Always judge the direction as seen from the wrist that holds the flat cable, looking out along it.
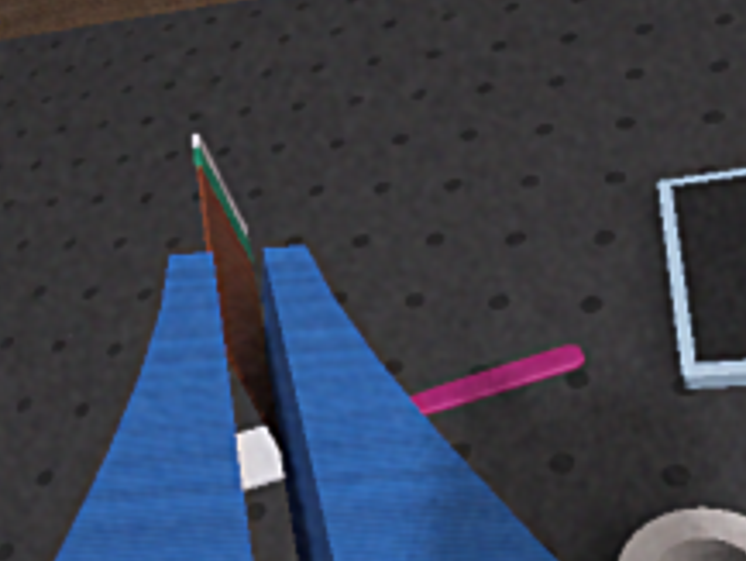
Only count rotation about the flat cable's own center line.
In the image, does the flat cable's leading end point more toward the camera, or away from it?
Away
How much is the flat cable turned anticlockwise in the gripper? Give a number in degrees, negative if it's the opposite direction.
22
